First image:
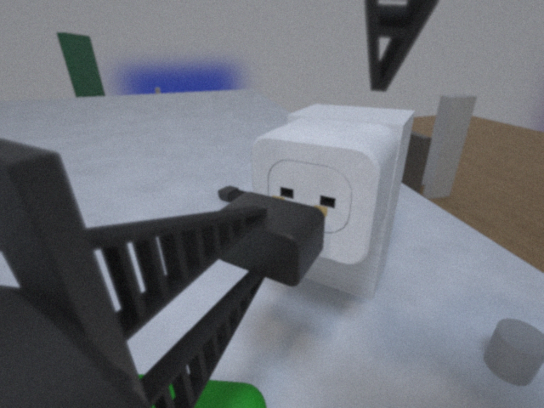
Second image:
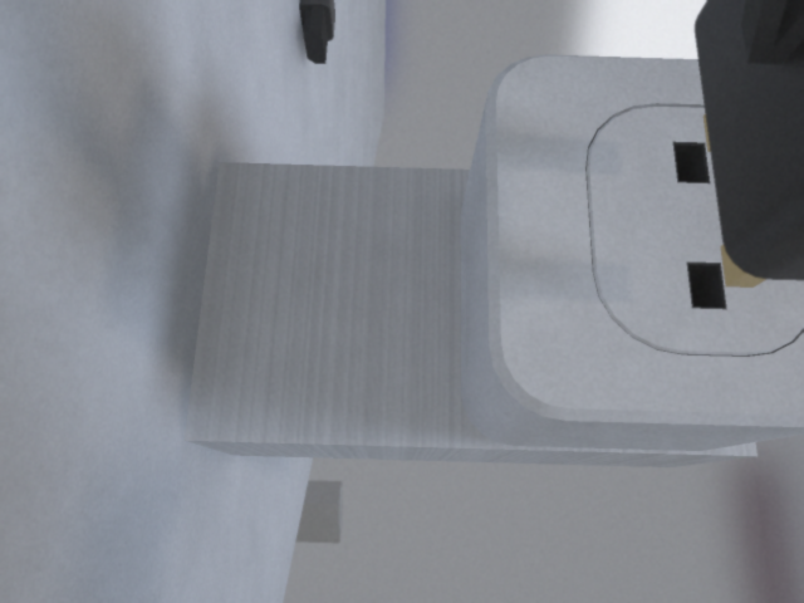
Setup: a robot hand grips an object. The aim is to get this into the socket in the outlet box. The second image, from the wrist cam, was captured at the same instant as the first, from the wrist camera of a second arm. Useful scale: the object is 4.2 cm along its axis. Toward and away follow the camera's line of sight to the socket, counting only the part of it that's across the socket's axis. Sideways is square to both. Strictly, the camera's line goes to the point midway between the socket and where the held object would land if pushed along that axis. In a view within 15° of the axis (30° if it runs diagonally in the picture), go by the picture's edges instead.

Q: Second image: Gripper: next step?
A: It's lined up and straight, so guide it straight in.
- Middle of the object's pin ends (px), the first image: (299, 204)
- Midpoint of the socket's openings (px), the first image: (306, 197)
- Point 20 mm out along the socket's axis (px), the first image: (288, 214)
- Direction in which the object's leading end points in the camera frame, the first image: [0.50, -0.41, 0.76]
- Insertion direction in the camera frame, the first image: [0.50, -0.41, 0.77]
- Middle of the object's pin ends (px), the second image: (725, 199)
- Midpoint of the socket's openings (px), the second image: (698, 221)
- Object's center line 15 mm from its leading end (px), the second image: (782, 147)
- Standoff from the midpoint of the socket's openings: 8.7 mm
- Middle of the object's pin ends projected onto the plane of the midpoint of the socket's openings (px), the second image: (699, 223)
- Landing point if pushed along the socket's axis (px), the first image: (307, 197)
